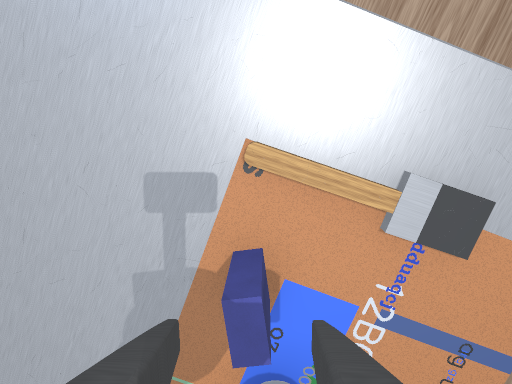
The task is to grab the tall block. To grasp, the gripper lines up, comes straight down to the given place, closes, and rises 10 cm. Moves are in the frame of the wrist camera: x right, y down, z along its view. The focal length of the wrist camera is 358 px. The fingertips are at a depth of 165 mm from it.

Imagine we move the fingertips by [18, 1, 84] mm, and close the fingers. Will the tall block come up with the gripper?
No
